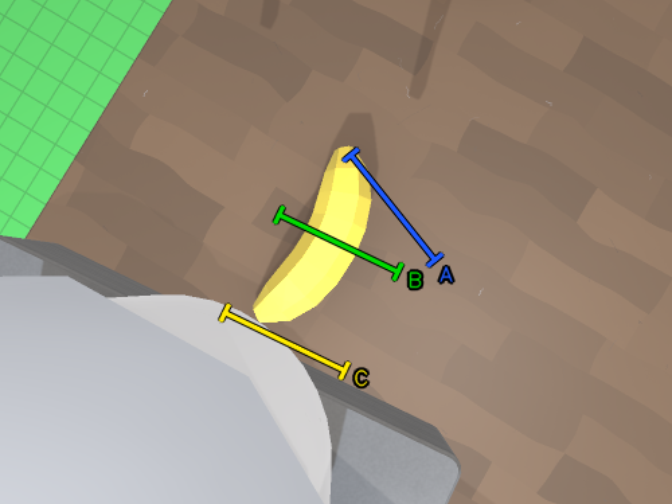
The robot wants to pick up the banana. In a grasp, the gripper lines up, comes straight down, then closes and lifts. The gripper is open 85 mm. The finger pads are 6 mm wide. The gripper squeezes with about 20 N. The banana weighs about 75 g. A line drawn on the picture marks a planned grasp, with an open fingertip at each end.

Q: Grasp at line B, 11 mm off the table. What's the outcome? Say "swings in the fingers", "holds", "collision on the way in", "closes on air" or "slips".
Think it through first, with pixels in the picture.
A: Open fingertips: (279, 214) and (397, 271)
Way in: clear.
The fingers overlap it by 20 mm from their tips.
Width at the pads: 35 mm
Once gripped, the pads press on it head-on.
Weight: about 75 g
Center of mass: (322, 241), 5 mm horizontally from the middle of where it's gripped
The pads can hold that.
Answer: holds
